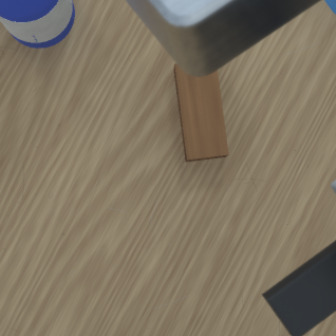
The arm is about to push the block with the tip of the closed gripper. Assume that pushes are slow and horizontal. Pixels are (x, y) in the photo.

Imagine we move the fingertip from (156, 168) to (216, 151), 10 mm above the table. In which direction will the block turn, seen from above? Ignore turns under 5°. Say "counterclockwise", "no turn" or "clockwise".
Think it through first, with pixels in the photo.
In the photo, it goes mostly right.
The center of mass is at (200, 111).
The push's line passes below the center of mass.
Pushing right, below the center of mass, turns it counterclockwise.
Answer: counterclockwise
